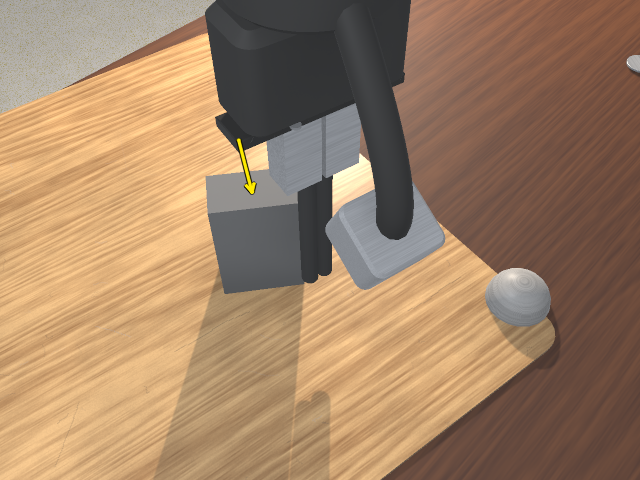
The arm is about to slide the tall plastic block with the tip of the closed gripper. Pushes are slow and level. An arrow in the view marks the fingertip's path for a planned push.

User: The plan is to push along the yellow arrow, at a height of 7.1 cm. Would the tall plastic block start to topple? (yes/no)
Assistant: yes

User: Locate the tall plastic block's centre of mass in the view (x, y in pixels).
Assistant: (257, 233)
